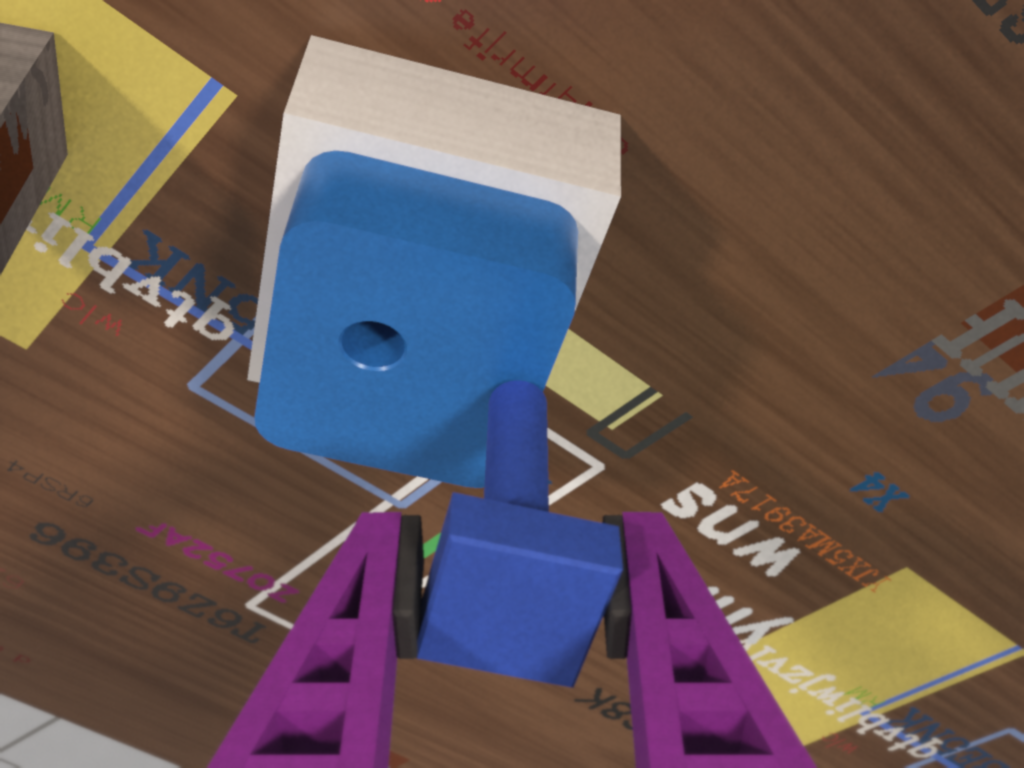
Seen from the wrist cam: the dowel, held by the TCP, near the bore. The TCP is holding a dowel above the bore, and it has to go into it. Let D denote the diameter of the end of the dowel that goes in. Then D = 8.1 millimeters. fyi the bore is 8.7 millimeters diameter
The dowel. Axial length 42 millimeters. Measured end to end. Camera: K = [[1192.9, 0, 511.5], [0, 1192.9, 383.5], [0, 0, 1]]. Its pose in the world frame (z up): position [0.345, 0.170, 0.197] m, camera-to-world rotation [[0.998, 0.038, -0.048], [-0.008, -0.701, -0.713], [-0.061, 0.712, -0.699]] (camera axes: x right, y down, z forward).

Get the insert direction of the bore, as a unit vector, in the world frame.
[0.00, 0.00, -1.00]

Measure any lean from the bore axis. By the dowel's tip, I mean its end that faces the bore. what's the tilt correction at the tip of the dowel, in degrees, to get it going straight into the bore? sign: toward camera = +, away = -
+12°

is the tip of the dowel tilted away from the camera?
yes

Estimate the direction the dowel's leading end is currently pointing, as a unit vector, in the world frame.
[-0.05, -0.20, -0.98]

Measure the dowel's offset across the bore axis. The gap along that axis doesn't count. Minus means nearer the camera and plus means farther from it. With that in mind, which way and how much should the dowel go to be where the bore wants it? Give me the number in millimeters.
-6.0 mm

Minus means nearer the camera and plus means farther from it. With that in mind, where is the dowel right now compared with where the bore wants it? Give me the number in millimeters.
+6.0 mm

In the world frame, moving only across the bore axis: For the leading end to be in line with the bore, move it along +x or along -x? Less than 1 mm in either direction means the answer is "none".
-x

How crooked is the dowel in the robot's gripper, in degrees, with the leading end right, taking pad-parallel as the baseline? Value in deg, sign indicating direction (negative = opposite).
1

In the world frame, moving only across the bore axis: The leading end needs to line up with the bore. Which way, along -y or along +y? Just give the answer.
+y

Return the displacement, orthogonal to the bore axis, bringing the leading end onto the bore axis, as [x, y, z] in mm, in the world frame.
[-19.8, 9.0, 0.0]

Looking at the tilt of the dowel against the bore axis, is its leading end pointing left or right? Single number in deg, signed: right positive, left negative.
-1

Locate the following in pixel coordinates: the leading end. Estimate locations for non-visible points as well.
[517, 402]

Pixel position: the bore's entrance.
[372, 346]

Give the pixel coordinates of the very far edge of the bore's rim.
[371, 368]

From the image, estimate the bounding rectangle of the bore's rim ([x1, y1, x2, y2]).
[341, 323, 404, 368]

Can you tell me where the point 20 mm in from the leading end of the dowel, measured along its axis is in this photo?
[516, 492]

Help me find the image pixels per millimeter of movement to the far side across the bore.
5.2

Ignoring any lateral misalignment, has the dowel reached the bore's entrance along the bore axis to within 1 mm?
yes

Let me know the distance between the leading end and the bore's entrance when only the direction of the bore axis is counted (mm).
0.9

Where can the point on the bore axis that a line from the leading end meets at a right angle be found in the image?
[371, 350]

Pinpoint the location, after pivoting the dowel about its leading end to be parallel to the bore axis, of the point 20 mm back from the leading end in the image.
[508, 514]
